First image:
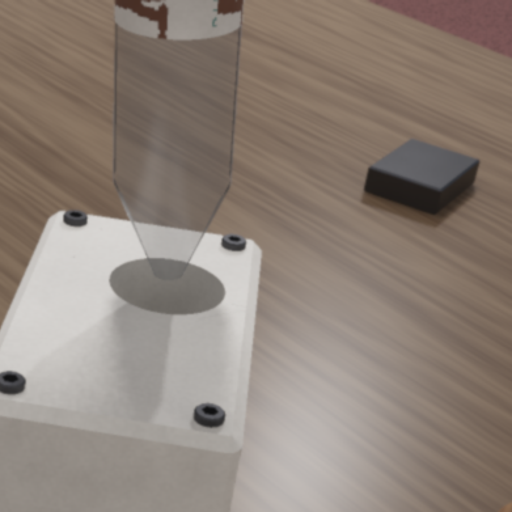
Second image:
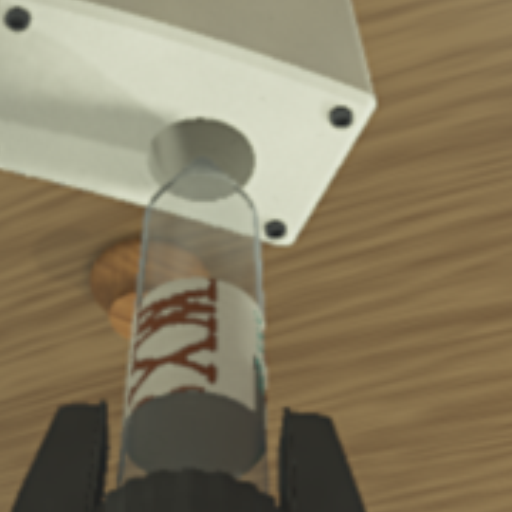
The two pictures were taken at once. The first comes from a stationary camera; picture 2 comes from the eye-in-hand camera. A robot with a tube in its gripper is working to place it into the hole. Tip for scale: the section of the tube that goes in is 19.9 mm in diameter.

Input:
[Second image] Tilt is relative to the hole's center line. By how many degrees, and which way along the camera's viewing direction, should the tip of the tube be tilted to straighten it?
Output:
5° toward the camera
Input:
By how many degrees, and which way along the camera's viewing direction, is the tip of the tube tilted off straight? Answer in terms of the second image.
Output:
5° away from the camera
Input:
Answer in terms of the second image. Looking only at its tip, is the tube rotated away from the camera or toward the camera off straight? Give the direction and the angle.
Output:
Away from the camera, 5°
